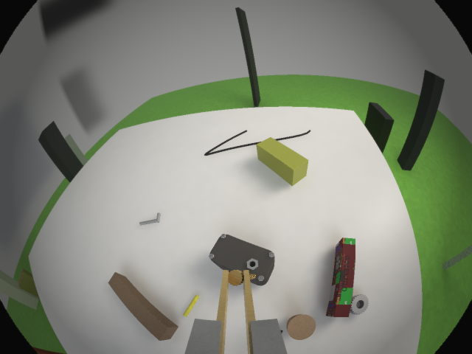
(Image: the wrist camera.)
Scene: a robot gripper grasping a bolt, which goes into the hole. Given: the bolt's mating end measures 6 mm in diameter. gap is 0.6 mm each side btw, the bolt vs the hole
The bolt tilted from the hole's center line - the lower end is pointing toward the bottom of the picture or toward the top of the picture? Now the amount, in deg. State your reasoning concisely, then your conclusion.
Lower end at (253, 276)
30 mm back along its center line: (241, 277)
If it were straight, that would be at (250, 271)
The difference has a component of 5.5 px toward the bottom of the picture
At about 1.03 px/mm, that's 5.5 / 1.03 = 5.3 mm
Its back end leans asin(5.3 / 30) = 10° that way, so its lower end points toward the top of the picture
So: up, 10°
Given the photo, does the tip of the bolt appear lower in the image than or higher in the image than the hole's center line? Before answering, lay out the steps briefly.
Lower end at (253, 276), hole at (252, 264)
Gap along the axis ≈ 10.0 mm
Pushed straight in, it lands at (254, 277)
Its miss has a component of 13.8 px toward the bottom of the picture
Scale that way ≈ 0.82 px/mm
Offset = 13.8 / 0.82 = 16.8 mm
So: lower
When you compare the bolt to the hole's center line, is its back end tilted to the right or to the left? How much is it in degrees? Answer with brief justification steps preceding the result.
Lower end at (253, 276)
30 mm back along its center line: (241, 277)
If it were straight, that would be at (250, 271)
The difference has a component of 9.2 px to the left
At about 1.1 px/mm, that's 9.2 / 1.1 = 8.4 mm
Its back end leans asin(8.4 / 30) = 16° that way, so its lower end points to the right
So: left, 16°
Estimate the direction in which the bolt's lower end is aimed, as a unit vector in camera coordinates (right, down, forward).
[0.45, 0.49, 0.75]
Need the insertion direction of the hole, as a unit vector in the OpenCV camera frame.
[0.19, 0.69, 0.70]
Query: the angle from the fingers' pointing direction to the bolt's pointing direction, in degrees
42°
